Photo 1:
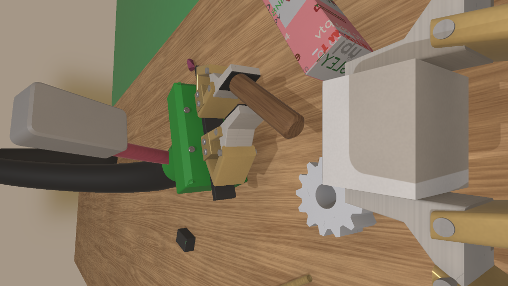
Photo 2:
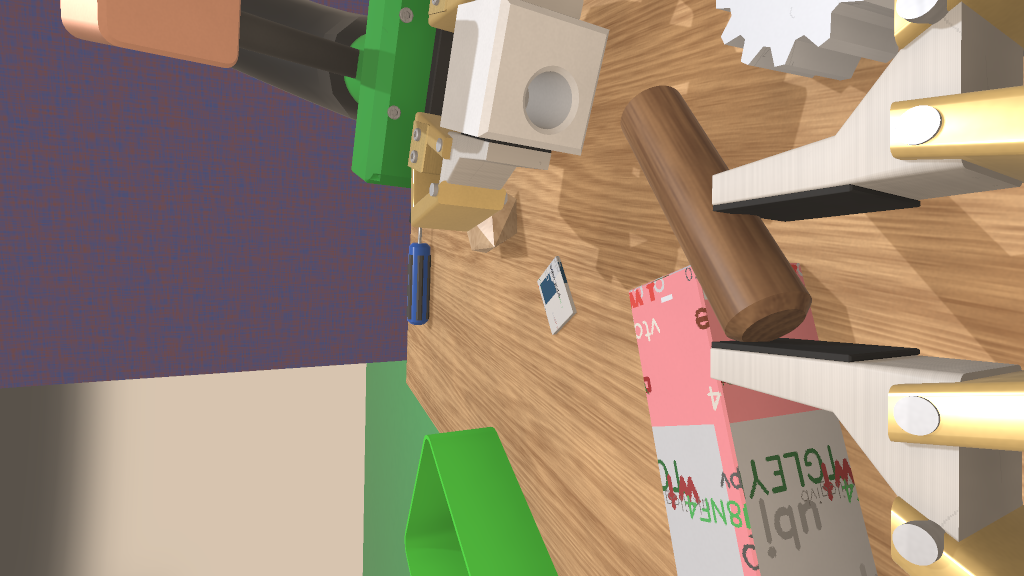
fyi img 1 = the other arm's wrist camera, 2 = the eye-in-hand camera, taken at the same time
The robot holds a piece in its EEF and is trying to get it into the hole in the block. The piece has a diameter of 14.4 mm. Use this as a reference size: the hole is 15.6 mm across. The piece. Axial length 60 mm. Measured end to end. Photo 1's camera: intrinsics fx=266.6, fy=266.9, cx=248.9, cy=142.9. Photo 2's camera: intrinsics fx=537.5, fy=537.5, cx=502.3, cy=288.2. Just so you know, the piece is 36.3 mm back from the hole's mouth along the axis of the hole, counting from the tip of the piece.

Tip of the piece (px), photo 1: [296, 129]
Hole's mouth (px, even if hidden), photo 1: [353, 122]
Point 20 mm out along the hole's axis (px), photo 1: [314, 125]
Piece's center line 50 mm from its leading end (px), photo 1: [245, 89]
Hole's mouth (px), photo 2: [551, 101]
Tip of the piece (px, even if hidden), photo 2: [648, 108]
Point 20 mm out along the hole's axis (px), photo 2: [592, 105]
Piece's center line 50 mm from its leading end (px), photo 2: [746, 280]
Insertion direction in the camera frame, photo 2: [-0.44, -0.34, 0.83]
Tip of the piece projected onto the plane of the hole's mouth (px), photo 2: [563, 100]
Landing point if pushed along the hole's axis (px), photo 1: [359, 125]
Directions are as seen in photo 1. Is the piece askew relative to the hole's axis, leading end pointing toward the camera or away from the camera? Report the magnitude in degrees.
Away, 3°
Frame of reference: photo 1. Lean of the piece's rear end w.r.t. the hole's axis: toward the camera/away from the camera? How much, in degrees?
Toward, 3°
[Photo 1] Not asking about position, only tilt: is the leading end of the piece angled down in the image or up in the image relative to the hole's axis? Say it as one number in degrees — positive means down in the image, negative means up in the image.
33
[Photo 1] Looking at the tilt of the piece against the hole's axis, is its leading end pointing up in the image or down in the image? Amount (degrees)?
Down, 33°
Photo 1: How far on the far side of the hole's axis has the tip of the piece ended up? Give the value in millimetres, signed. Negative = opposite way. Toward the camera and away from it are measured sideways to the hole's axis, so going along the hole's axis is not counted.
3.8
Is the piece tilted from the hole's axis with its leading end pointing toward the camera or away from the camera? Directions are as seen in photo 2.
Away
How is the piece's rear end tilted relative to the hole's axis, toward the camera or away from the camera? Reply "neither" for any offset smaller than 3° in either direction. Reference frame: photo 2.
Toward
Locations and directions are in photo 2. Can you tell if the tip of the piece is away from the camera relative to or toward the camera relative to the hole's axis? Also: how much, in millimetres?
Away, 4.0 mm
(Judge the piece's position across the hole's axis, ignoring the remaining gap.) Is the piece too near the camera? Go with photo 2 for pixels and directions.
No
